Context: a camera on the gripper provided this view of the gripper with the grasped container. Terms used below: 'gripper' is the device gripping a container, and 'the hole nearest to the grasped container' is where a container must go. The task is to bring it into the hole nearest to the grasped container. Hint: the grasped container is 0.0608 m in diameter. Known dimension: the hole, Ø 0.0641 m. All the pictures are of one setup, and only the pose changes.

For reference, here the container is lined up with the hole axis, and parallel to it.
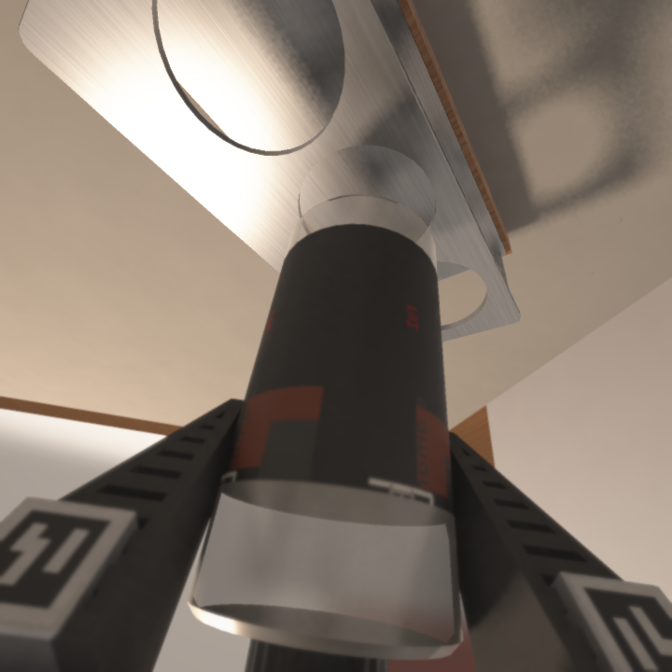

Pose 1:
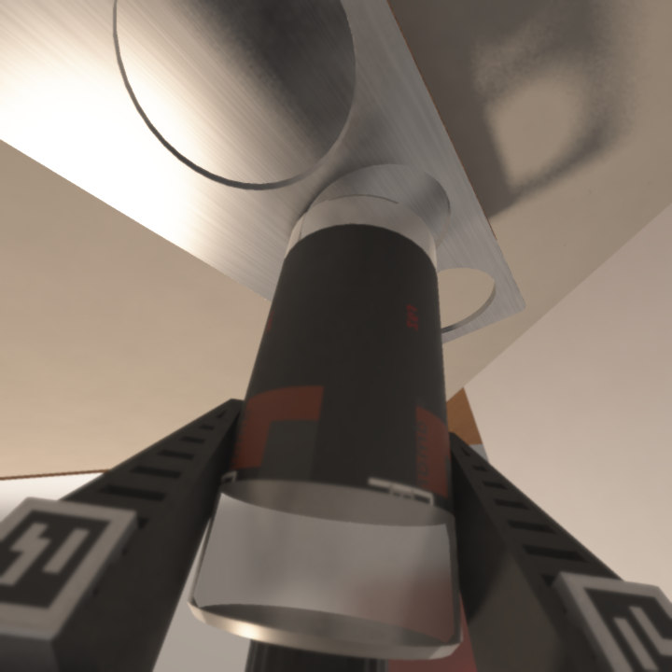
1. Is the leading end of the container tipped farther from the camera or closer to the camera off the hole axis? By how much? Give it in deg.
5° farther

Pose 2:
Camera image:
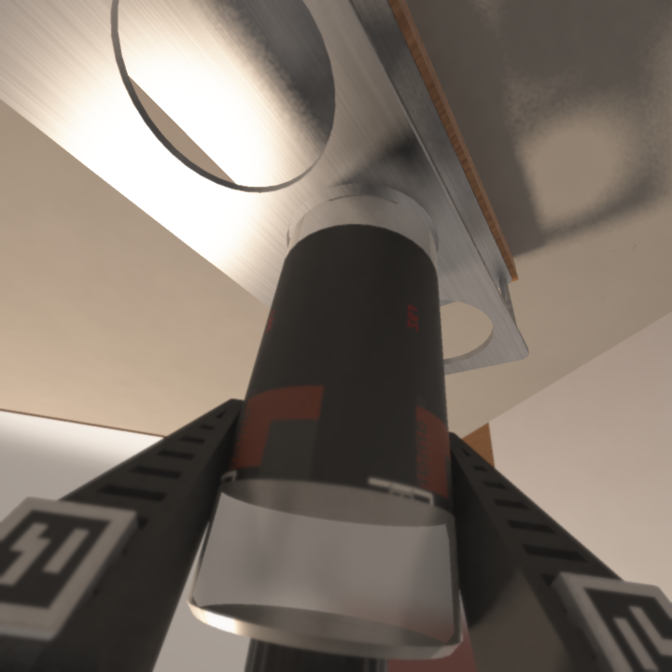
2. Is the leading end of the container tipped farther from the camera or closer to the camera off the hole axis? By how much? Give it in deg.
0°

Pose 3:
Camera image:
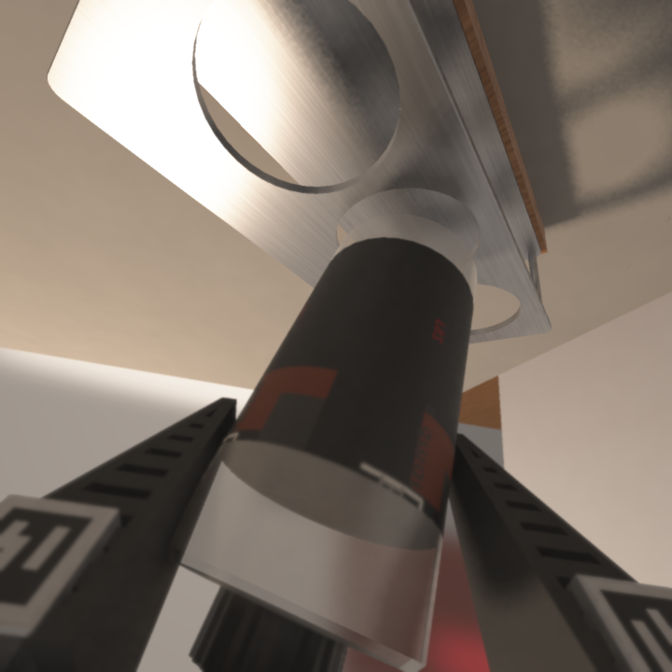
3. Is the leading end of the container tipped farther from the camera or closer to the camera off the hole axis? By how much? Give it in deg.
17° farther

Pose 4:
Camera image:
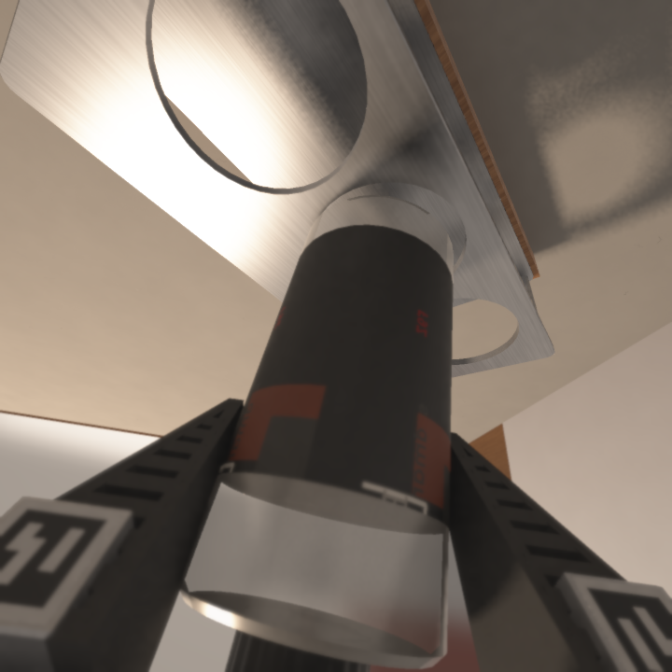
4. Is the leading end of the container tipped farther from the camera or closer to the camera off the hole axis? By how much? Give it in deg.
0°

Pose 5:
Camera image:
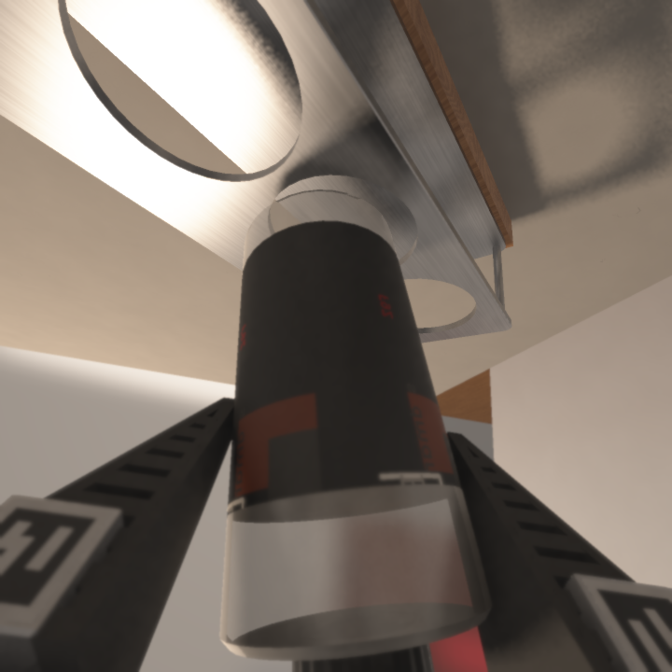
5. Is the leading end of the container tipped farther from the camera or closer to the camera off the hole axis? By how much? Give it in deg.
11° farther
